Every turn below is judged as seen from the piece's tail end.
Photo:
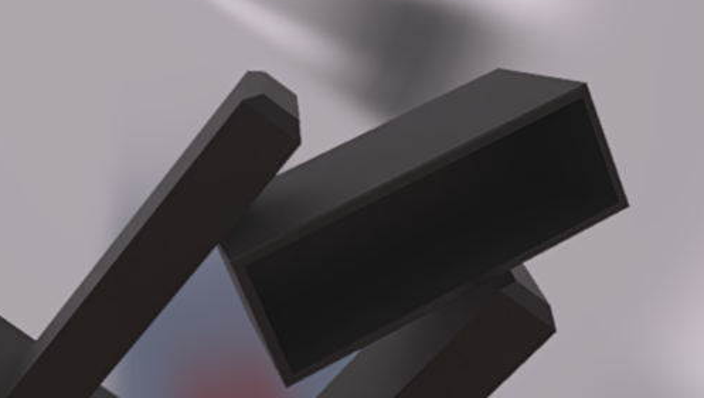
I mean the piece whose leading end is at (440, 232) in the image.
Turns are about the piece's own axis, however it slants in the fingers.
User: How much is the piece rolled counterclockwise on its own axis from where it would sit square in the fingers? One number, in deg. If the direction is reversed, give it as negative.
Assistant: 30
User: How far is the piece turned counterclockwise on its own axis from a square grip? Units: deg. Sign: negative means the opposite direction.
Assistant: 30
